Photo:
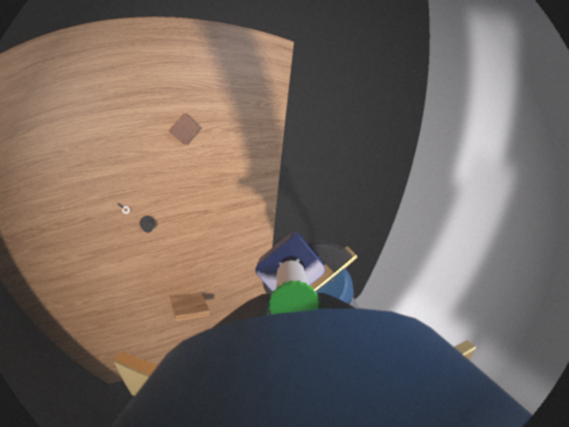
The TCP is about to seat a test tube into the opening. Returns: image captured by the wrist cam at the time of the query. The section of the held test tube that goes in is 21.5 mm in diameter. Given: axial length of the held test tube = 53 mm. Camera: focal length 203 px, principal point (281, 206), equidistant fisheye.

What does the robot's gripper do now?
It's lined up and straight, so slide it straight in.
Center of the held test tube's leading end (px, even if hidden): (290, 273)
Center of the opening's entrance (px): (290, 269)
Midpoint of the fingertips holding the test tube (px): (293, 297)
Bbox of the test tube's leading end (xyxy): [278, 261, 303, 284]
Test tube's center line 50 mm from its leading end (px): (294, 303)
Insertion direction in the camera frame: [0.01, -0.01, 1.00]
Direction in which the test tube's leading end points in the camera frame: [0.01, -0.02, 1.00]
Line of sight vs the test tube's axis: 20°
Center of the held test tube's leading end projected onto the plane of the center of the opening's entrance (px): (290, 270)
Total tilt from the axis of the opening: 0°
